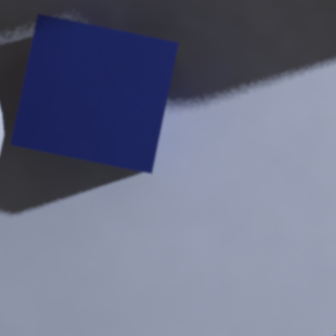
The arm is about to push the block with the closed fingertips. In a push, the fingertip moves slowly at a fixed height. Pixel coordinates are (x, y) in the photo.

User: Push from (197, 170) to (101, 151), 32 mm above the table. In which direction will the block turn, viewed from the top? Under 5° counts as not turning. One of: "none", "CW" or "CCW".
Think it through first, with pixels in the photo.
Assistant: In the photo, it goes mostly left.
The center of mass is at (98, 97).
The push's line passes below the center of mass.
Pushing left, below the center of mass, turns it clockwise.
Answer: CW
